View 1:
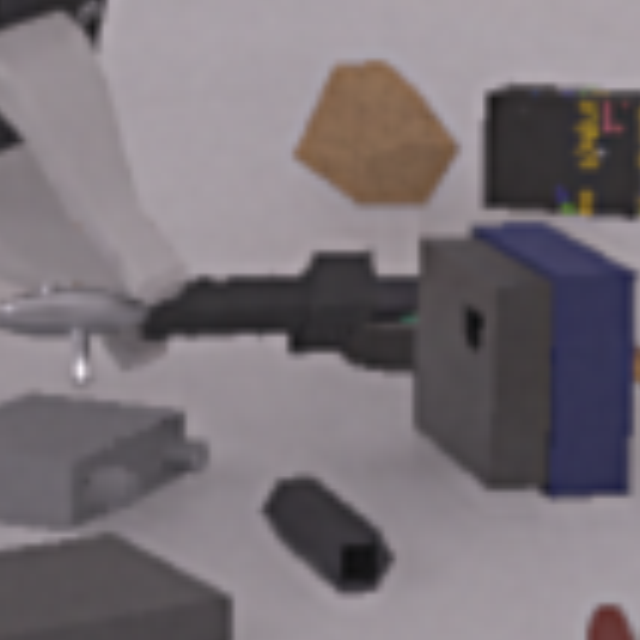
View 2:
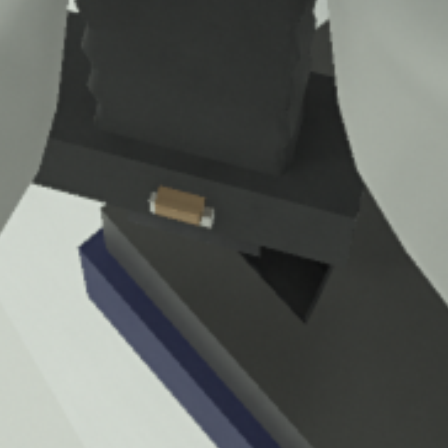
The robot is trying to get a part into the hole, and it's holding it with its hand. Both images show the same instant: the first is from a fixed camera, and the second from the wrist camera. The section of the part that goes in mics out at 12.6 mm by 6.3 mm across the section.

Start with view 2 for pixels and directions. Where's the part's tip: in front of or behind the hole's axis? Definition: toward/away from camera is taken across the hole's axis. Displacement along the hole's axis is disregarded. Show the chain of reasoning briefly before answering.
View 2: tip at (202, 209), hole at (282, 238)
View 1: tip at (412, 299), hole at (472, 328)
Let g be the gap along the axis, d the offset away from view 2's camera, and s the offset to the right in view 2
s ≈ -7.9 mm
In view 2 it looks 1.6 mm out along the axis: 0.33 g + 0.94 d + 0.07 s = 1.6
In view 1 it looks 12.1 mm out along the axis: 0.96 g - 0.15 d + 0.25 s = 12.1
Solving: g = 14.2 mm, d = -2.7 mm
=> In front

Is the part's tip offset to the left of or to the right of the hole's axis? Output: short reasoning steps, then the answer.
Tip at (202, 209), hole at (282, 238)
Gap along the axis ≈ 14.3 mm
Pushed straight in, it lands at (202, 259)
Its miss has a component of 77.8 px to the left
Scale that way ≈ 9.83 px/mm
Offset = 77.8 / 9.83 = 7.9 mm
=> Left

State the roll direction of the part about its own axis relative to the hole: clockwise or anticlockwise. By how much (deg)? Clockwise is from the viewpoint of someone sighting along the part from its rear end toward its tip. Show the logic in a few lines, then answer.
Across its tip, its midline runs from (144, 193) to (261, 225)
Matched to the hole, that would run from (162, 166) to (244, 253)
So it's rolled about 33° anticlockwise
=> 33° anticlockwise
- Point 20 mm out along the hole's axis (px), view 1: (379, 333)
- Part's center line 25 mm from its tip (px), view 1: (293, 304)
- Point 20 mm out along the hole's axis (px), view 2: (291, 164)
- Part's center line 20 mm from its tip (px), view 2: (201, 125)
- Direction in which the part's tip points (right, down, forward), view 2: [0.01, 0.54, 0.84]
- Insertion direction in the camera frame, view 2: [0.00, 0.54, 0.84]
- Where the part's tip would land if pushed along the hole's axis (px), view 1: (479, 296)

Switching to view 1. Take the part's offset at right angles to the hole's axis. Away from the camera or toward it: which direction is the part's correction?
Away from the camera.

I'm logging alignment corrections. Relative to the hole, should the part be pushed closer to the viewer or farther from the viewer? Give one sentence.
It should be pushed farther from the viewer.
